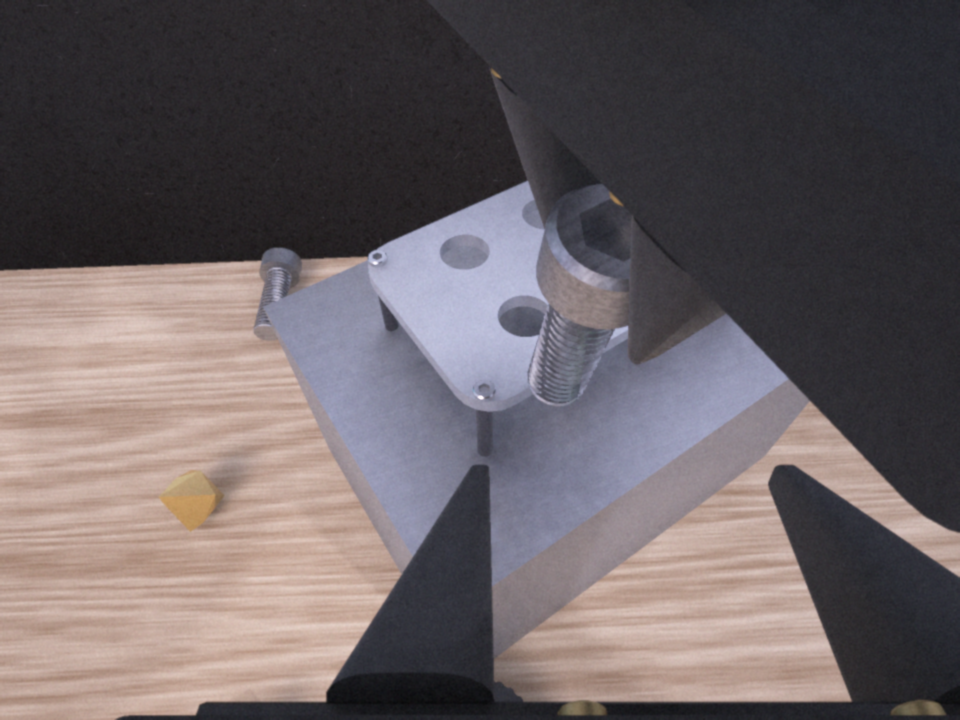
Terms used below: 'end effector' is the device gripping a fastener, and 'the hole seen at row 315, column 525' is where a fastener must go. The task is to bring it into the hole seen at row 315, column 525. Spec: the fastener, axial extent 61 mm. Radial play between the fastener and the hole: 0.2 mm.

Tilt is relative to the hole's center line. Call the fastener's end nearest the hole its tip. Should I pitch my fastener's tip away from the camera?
No.
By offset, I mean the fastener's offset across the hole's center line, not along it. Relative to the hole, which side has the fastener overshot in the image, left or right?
Right
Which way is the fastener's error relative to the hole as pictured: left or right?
Right
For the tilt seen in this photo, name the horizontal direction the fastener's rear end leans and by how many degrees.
Right, 6°
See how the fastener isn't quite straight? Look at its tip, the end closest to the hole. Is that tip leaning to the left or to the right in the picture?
Left
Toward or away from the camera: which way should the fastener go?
Away from the camera
